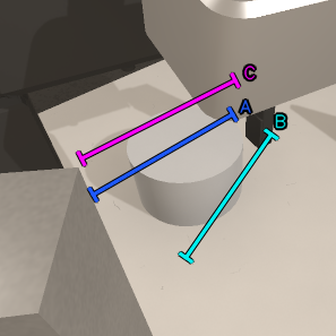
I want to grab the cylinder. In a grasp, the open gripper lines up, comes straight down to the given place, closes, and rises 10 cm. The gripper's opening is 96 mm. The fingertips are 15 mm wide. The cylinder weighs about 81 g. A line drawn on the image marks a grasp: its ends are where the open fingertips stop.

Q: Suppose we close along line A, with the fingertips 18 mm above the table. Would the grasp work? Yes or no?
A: Yes
